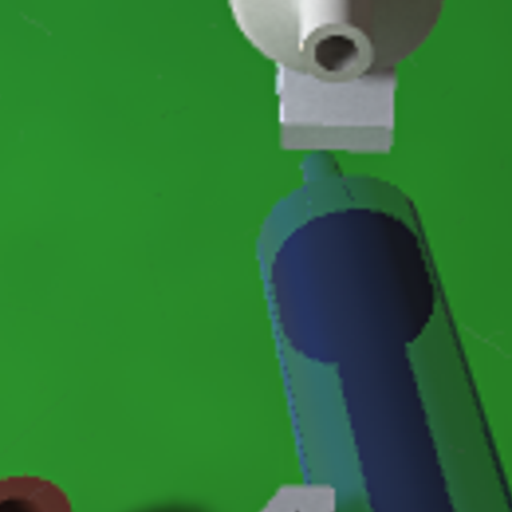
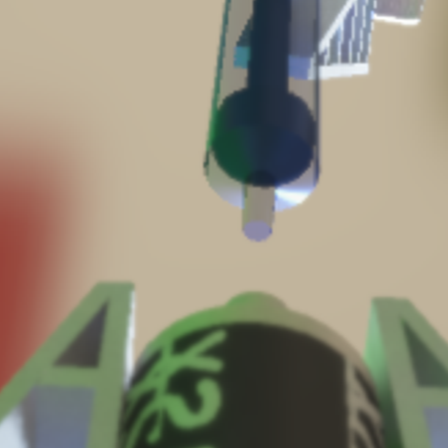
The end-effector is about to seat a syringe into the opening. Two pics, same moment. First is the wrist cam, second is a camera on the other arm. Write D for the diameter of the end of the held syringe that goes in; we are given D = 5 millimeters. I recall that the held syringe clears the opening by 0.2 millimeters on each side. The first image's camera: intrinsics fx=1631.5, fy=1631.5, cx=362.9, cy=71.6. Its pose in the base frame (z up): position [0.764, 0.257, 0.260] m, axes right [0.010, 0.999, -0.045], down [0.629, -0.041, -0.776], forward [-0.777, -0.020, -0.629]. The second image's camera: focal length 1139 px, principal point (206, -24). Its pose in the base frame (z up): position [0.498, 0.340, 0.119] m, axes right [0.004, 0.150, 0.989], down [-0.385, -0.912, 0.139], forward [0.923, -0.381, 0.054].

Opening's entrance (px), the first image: (336, 53)
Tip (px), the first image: (319, 164)
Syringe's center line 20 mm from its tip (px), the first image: (352, 286)
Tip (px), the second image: (257, 231)
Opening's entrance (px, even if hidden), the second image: (256, 320)
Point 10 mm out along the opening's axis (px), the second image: (258, 270)
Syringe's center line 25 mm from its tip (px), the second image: (264, 116)
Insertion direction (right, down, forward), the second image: [-0.07, 0.38, -0.92]
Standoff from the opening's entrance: 21.1 mm
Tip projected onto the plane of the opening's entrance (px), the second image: (252, 331)
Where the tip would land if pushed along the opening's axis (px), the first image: (322, 55)

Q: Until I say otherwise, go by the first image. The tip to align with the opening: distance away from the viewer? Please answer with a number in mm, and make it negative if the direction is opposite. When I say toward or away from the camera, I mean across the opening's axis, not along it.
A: -0.3

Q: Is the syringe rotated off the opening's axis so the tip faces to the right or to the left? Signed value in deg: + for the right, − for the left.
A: -10

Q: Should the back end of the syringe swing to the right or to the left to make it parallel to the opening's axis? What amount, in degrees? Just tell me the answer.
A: Left, 10°
